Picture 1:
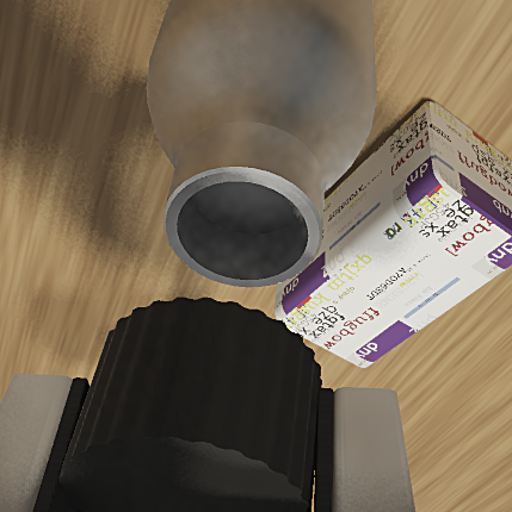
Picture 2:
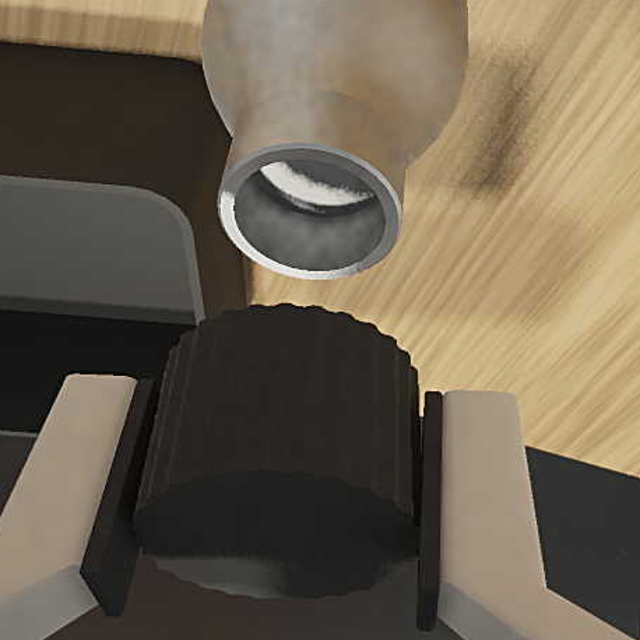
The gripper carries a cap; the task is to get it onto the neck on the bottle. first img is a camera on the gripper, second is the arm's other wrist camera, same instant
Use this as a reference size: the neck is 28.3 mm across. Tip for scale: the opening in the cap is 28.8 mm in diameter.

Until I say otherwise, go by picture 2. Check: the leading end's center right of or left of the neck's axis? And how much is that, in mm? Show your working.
Leading end at [294, 385], neck at [309, 219]
Gap along the axis ≈ 31.0 mm
Pushed straight on, it lands at [318, 220]
Its miss has a component of 9.1 px right
Scale that way ≈ 6.59 px/mm
Offset = 9.1 / 6.59 = 1.4 mm
Answer: 1.4 mm right
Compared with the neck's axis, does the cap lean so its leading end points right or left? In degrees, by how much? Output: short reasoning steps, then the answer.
Leading end at [294, 385]
20 mm back along its center line: [280, 527]
If it were straight, that would be at [272, 527]
The difference has a component of 7.6 px right
At about 8.82 px/mm, that's 7.6 / 8.82 = 0.9 mm
Its rear end leans asin(0.9 / 20) = 3° that way, so its leading end points left
Answer: 3° left
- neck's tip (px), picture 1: [242, 233]
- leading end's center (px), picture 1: [213, 372]
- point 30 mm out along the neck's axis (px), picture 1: [223, 368]
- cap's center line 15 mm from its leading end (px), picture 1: [195, 459]
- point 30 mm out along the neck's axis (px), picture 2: [284, 377]
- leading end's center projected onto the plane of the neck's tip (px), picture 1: [234, 232]
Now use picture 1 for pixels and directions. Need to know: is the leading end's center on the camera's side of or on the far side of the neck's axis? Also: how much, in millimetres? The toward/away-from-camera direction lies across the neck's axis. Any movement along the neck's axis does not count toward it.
0.0 mm
